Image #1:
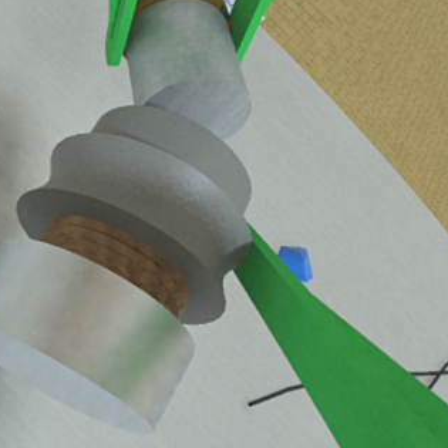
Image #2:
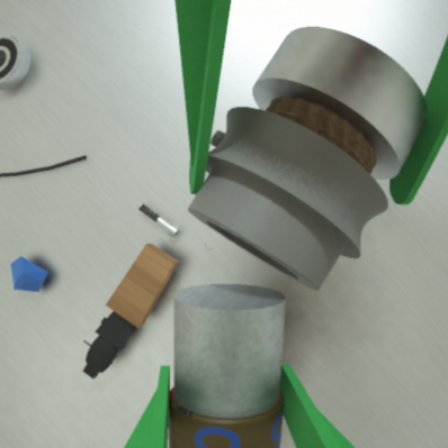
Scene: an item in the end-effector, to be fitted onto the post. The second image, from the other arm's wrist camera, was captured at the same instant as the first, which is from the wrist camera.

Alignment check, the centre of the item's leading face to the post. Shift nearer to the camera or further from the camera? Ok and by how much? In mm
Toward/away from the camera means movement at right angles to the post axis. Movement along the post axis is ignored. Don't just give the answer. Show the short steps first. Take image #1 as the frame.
Image #1: leading end at (170, 166), post at (194, 116)
Image #2: leading end at (252, 250), post at (229, 295)
Let g be the gap along the axis, d the offset away from image #1's camera, and s the offset to the right in image #1
s ≈ -7.2 mm
In image #1 it looks 9.1 mm out along the axis: 0.8 g + 0.6 d + 0.02 s = 9.1
In image #2 it looks 10.7 mm out along the axis: 0.97 g + 0.21 d - 0.11 s = 10.7
Solving: g = 9.7 mm, d = 2.5 mm
So: 2.5 mm nearer

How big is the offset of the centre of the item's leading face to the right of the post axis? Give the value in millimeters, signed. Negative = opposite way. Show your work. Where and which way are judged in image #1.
Leading end at (170, 166), post at (194, 116)
Gap along the axis ≈ 9.7 mm
Pushed straight on, it lands at (164, 129)
Its miss has a component of 32.7 px to the left
Scale that way ≈ 4.55 px/mm
Offset = 32.7 / 4.55 = 7.2 mm
So: -7.2

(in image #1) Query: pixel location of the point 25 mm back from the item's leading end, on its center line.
(116, 263)

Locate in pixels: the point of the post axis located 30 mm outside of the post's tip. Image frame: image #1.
(221, 241)

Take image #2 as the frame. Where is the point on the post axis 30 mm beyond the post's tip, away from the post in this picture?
(231, 163)

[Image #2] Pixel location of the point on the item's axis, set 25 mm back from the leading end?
(305, 163)

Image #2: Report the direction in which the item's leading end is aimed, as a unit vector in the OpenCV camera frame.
[-0.53, 0.85, 0.05]

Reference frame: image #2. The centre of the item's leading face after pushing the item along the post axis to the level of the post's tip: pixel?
(251, 290)

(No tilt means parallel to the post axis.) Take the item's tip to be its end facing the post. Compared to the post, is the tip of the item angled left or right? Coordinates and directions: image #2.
Left.

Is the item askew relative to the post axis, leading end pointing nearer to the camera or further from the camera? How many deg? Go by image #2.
11° nearer

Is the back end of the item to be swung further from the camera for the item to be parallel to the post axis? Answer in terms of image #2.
no
